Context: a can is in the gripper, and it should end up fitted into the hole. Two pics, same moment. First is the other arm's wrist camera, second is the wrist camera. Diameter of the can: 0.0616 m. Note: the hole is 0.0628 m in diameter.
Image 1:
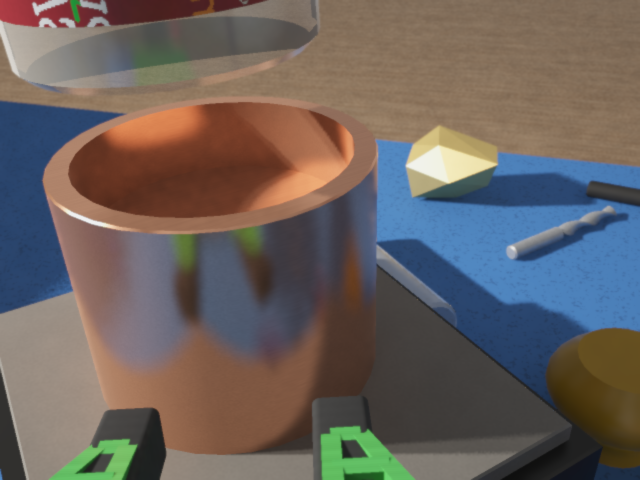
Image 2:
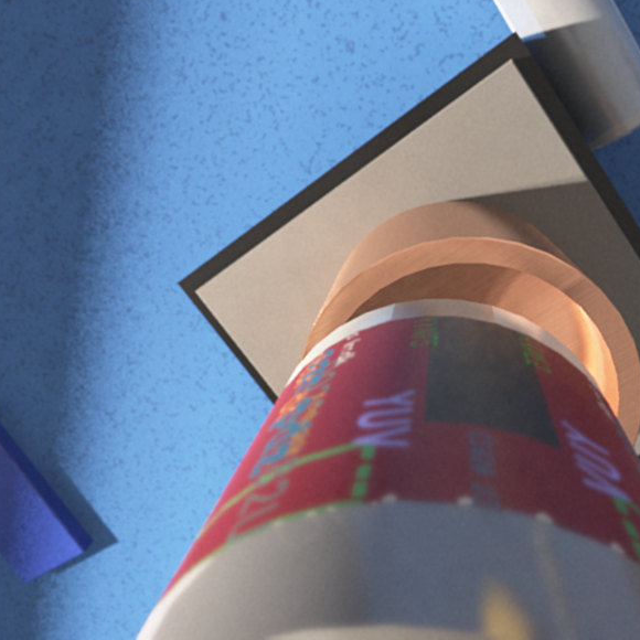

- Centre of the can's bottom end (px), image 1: [172, 49]
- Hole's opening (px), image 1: [214, 149]
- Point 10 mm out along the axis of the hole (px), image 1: [209, 106]
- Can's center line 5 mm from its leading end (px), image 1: [167, 24]
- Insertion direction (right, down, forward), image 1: [0.03, 0.86, 0.52]
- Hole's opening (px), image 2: [465, 407]
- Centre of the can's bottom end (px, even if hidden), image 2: [439, 459]
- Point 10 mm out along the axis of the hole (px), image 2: [468, 428]
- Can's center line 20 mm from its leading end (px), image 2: [437, 523]
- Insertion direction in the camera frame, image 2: [0.10, -0.28, 0.95]
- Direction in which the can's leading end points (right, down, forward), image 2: [0.14, -0.28, 0.95]
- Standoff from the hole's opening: 22 mm
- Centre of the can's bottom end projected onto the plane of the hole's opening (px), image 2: [436, 407]
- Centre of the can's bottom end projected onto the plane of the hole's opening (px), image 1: [187, 149]
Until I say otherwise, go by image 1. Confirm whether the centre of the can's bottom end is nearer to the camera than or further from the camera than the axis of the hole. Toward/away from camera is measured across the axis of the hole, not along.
Further
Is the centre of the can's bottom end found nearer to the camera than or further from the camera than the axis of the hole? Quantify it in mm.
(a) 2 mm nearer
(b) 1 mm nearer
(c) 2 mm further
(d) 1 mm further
c
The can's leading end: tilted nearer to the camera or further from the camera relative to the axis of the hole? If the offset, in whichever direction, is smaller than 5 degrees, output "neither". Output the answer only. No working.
neither
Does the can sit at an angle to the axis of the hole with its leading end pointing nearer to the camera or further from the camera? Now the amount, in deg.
1 degree nearer
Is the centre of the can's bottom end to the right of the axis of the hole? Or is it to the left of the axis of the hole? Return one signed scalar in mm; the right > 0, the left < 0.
-6
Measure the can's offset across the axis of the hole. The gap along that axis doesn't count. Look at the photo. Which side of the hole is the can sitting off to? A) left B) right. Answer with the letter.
A
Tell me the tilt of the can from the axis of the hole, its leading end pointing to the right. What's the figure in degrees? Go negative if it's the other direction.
2
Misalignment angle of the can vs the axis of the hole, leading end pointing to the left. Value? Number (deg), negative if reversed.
-2
